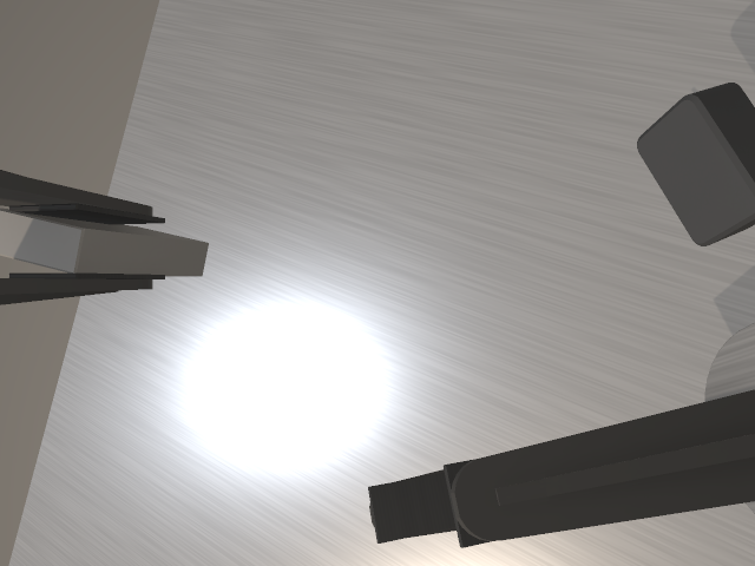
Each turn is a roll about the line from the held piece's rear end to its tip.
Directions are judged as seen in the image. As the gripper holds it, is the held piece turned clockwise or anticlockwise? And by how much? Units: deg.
13° clockwise
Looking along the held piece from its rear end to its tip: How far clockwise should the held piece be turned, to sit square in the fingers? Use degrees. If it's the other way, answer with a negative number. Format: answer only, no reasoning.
-13
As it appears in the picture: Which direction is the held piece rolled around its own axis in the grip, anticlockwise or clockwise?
clockwise
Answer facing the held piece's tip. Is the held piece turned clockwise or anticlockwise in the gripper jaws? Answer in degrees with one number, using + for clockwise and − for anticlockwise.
-13
